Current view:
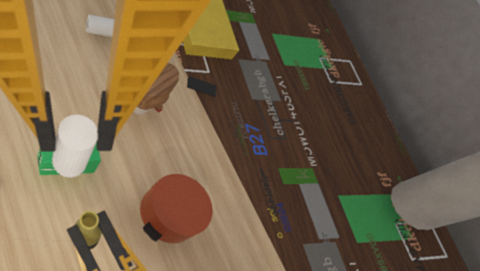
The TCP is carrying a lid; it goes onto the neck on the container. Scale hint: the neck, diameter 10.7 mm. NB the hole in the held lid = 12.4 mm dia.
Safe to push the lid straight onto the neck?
Not yet. Swing the lid's back end 9° left and 4° closer to the camera, pivoting on its leading end. Shift the lid 11.4 mm right and 27.7 mm closer to the camera. Then slide it straight on.
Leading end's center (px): [69, 161]
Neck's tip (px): [89, 219]
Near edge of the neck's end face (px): [89, 229]
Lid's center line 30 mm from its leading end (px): [78, 132]
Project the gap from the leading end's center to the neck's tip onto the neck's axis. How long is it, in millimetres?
Unclear from nearly end-on: probably 0 to 20 mm. A side view would help.
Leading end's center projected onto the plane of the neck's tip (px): [70, 172]
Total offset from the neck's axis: 30.0 mm
